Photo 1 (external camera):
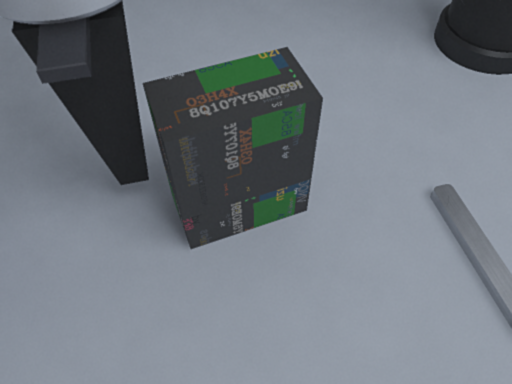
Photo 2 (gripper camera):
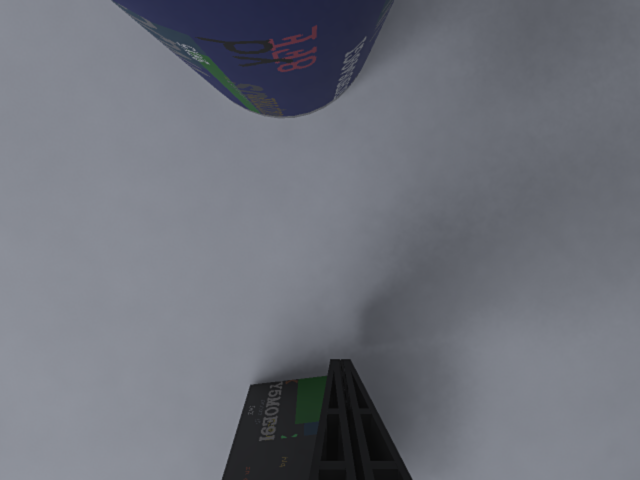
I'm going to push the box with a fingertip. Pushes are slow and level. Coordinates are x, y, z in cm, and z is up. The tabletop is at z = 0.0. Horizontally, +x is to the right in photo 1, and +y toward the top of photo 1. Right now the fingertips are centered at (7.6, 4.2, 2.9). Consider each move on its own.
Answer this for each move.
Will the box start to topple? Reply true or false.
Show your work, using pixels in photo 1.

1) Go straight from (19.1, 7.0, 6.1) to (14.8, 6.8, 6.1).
Center of mass: (235, 155)
Path: (318, 107) to (247, 109)
The push is 6.1 cm up, and the edge of the base is 4.1 cm past the center of mass.
Tipping takes table friction over about 0.7, and most tables have less.
Answer: false

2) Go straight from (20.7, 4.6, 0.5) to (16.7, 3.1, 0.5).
Center of mass: (235, 155)
Path: (336, 193) to (278, 213)
The push is 0.5 cm up, and the edge of the base is 4.3 cm past the center of mass.
Tipping takes table friction over about 8.6, and most tables have less.
Answer: false

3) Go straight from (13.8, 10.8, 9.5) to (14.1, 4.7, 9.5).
Center of mass: (235, 155)
Path: (230, 20) to (231, 90)
The push is 9.5 cm up, and the edge of the base is 2.4 cm past the center of mass.
Tipping takes table friction over about 0.3, and most tables have more.
Answer: true
